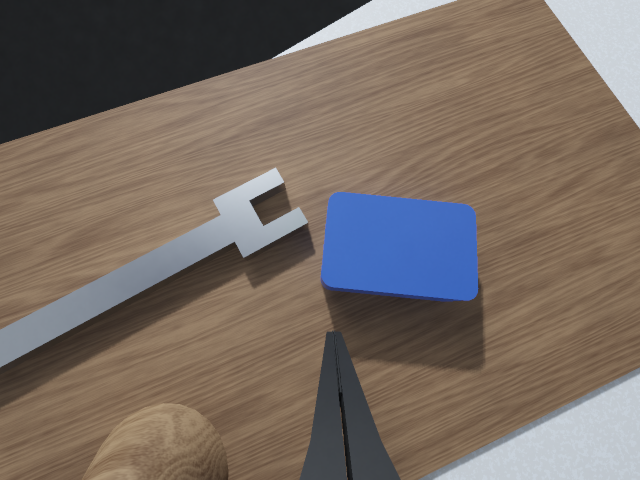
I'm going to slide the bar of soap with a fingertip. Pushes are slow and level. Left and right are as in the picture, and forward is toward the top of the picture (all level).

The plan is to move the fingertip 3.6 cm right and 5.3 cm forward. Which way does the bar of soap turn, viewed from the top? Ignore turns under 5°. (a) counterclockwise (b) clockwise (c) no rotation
b

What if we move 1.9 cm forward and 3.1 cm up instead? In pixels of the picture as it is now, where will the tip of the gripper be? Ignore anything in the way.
[337, 296]

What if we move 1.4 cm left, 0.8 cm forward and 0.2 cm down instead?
[307, 320]
